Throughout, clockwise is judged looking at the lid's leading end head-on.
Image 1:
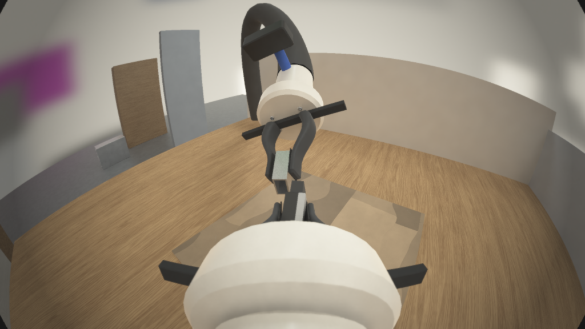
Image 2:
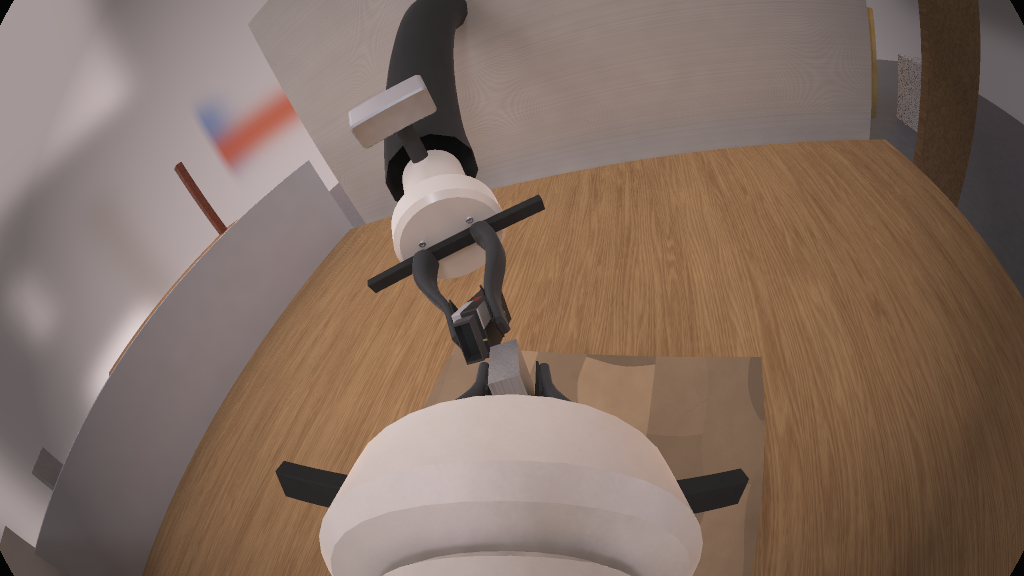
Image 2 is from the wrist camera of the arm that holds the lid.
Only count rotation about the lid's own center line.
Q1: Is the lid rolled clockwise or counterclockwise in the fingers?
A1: Clockwise
